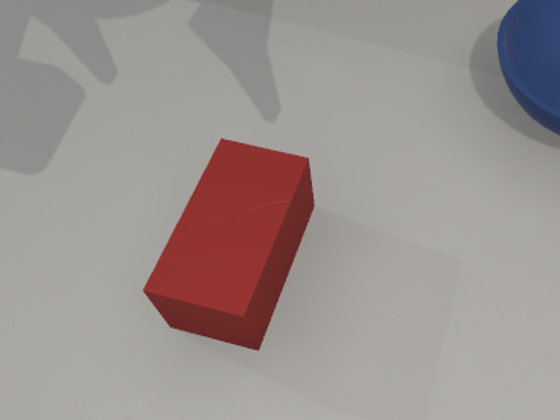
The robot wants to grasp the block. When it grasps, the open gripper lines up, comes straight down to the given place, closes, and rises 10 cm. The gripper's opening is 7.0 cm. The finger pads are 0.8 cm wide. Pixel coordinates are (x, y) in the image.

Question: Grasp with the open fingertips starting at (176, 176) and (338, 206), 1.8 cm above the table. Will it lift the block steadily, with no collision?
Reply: Yes
